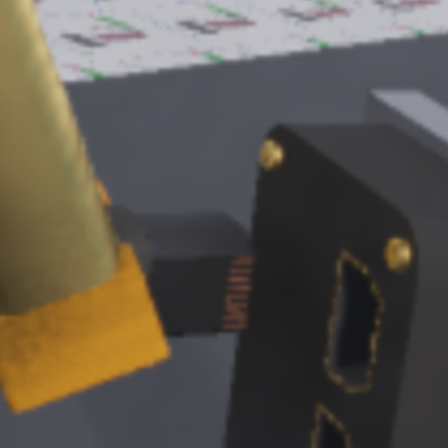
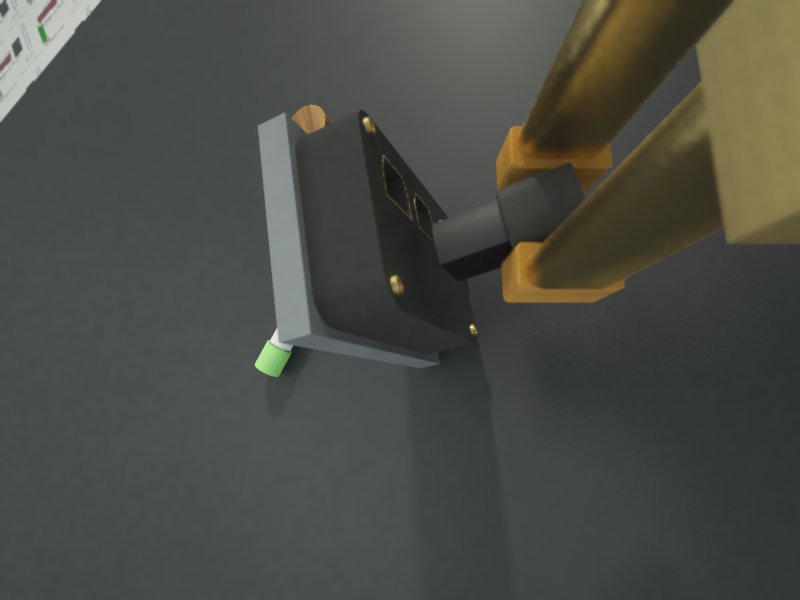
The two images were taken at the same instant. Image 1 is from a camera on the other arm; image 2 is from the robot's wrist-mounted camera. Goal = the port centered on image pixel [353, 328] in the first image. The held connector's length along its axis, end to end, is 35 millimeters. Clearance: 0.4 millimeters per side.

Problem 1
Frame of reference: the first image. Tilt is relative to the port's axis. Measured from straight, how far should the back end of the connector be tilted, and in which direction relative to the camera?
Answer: 2°, away from the camera
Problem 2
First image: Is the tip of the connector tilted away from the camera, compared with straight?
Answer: Yes
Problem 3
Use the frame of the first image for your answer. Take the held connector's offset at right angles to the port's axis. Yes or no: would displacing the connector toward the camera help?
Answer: Yes
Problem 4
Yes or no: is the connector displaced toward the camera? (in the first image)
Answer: No
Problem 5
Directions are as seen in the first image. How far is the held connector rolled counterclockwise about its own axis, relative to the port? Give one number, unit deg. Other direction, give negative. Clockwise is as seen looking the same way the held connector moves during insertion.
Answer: 0
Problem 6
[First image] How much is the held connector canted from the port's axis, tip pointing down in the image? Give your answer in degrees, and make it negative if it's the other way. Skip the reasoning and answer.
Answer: -1
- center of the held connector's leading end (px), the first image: (234, 277)
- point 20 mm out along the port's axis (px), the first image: (225, 334)
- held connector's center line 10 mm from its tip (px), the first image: (174, 280)
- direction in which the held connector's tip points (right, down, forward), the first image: [0.90, -0.08, 0.42]
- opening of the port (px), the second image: (396, 187)
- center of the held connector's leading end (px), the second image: (443, 253)
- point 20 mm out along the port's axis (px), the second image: (464, 161)
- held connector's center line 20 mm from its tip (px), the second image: (518, 226)
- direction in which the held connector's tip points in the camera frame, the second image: [-0.89, 0.29, 0.34]
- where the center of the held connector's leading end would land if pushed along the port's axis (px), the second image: (411, 262)
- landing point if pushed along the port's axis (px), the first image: (289, 275)
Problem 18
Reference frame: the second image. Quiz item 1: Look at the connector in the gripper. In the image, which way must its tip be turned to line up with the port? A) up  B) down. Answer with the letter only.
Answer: A
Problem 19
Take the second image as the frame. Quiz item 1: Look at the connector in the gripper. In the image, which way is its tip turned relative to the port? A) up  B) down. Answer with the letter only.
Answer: B
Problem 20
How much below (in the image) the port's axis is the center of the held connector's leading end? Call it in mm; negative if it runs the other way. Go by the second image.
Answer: 21
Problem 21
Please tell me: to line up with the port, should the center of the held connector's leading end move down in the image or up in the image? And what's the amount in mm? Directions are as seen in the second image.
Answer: 21 mm up
